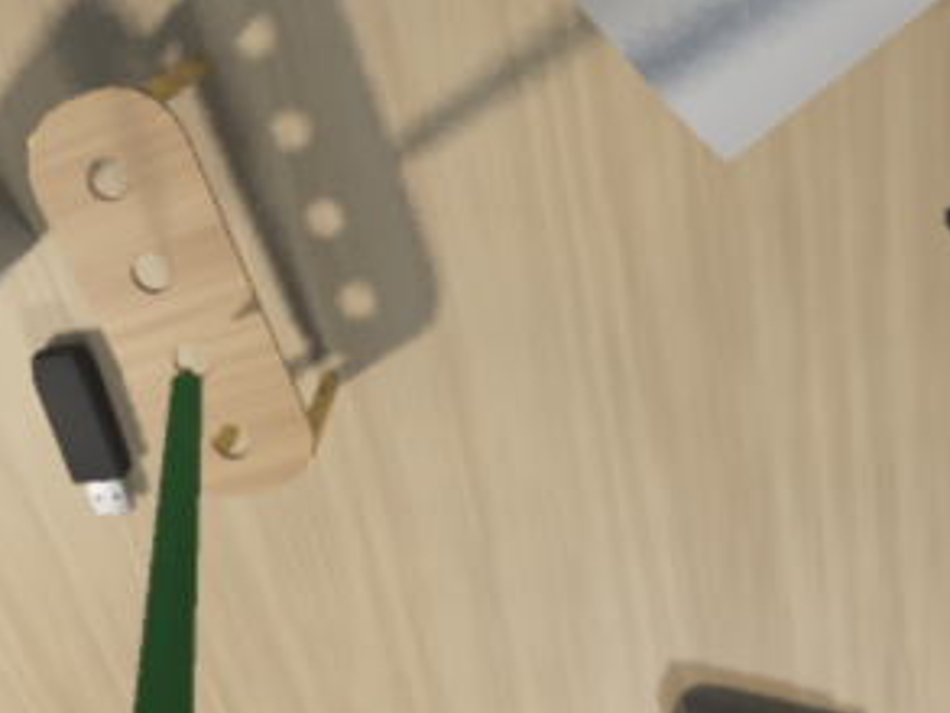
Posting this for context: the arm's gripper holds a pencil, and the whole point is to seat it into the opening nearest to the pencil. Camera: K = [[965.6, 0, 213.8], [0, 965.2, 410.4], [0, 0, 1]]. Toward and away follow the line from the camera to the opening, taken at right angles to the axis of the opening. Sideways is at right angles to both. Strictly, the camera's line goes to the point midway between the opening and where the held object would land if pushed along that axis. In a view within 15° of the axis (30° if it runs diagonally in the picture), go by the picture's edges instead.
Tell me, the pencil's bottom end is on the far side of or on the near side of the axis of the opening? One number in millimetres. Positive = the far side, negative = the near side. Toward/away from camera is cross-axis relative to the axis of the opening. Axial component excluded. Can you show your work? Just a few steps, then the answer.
Leading end at (188, 366), opening at (192, 360)
Gap along the axis ≈ 11.2 mm
Pushed straight in, it lands at (203, 343)
Its miss has a component of 20.9 px to the near side
Scale that way ≈ 4.05 px/mm
Offset = 20.9 / 4.05 = 5.2 mm
Answer: -5.2
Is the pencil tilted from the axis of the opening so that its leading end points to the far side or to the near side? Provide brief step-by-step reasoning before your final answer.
Leading end at (188, 366)
50 mm back along its center line: (179, 479)
If it were straight, that would be at (95, 508)
The difference has a component of 60.4 px to the near side
At about 4.97 px/mm, that's 60.4 / 4.97 = 12.2 mm
Its back end leans asin(12.2 / 50) = 14° that way, so its leading end points to the far side
Answer: Far side
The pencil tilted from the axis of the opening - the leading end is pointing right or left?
Left
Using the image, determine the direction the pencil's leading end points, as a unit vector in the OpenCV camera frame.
[0.00, -0.39, 0.92]
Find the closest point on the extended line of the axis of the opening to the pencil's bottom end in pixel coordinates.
(176, 385)
